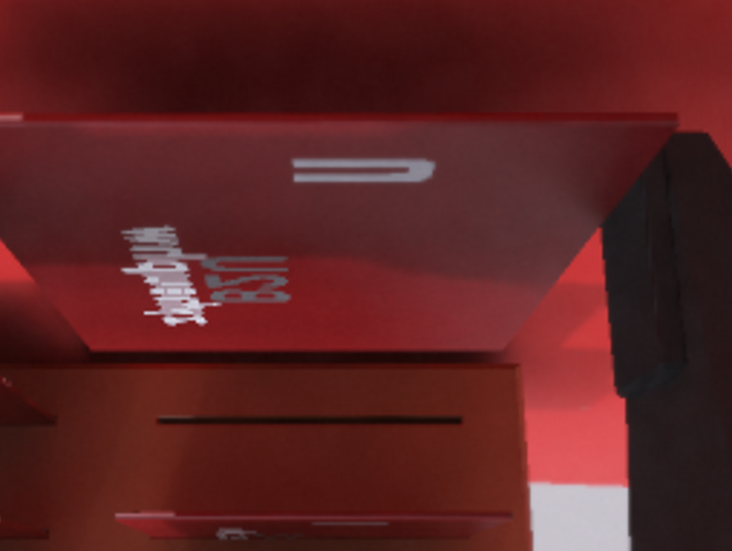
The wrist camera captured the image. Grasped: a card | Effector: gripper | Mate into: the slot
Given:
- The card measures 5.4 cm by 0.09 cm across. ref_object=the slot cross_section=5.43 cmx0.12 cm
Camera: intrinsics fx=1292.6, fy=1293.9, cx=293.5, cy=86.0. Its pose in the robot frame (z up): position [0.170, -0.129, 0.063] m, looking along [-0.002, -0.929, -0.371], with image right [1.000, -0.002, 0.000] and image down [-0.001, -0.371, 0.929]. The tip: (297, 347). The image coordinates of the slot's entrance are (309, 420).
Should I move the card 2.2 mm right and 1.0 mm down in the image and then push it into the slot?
Yes. It's already straight, so go ahead.
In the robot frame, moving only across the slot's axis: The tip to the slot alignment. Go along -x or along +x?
+x
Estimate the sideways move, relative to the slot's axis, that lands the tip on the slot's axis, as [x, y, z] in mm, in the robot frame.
[2.2, 0.0, 1.0]
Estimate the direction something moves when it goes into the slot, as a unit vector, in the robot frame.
[0.00, -1.00, 0.00]
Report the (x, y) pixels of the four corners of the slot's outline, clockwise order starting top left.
(163, 416), (455, 416), (456, 423), (163, 423)
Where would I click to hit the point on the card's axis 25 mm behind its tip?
(296, 306)
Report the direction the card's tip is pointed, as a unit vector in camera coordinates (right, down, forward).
[0.01, 0.37, 0.93]
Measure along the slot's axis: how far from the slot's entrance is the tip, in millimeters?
Hard to tell when looking along the axis: about 56 to 80 mm. A side view would settle it.
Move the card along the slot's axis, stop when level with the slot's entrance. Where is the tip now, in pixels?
(297, 414)
